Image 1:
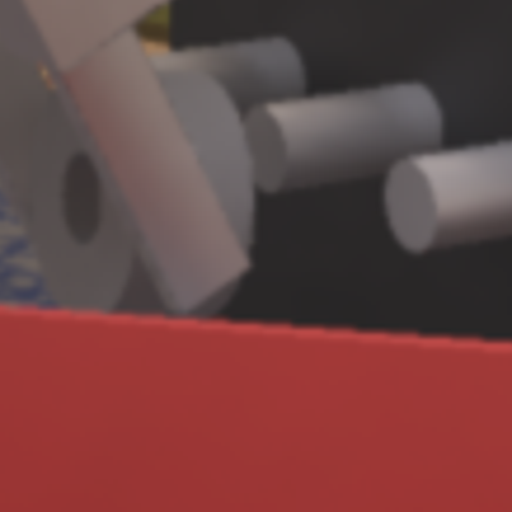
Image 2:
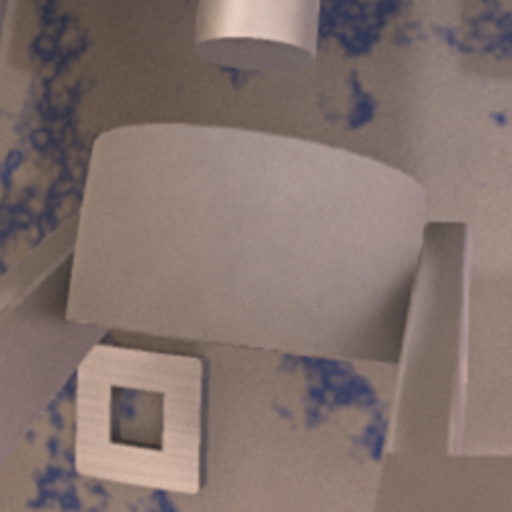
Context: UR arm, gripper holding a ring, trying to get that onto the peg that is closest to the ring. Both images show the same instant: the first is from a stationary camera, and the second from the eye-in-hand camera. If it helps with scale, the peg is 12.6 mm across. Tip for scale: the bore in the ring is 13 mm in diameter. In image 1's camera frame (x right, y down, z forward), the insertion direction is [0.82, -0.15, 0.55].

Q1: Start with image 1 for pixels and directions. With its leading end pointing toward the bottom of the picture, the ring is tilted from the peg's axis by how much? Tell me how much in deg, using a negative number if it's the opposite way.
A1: 7

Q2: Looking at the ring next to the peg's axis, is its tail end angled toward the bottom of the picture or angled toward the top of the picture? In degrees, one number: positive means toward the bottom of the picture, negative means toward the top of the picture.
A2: -7

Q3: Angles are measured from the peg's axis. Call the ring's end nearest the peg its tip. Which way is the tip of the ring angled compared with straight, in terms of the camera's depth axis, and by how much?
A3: Toward the camera, 2°

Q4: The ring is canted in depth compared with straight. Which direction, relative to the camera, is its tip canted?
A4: Toward the camera

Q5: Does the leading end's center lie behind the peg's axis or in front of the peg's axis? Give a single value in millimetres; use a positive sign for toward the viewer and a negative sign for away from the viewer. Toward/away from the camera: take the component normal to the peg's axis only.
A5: -1
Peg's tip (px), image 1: [264, 149]
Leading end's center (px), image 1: [196, 194]
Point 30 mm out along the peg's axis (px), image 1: [78, 177]
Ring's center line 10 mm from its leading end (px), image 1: [132, 196]
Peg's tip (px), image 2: [254, 55]
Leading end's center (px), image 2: [259, 174]
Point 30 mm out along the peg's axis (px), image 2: [237, 357]
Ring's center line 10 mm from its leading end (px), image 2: [247, 269]
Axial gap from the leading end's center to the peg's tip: 11 mm
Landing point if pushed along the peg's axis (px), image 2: [267, 68]
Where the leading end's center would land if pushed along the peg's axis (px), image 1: [265, 183]
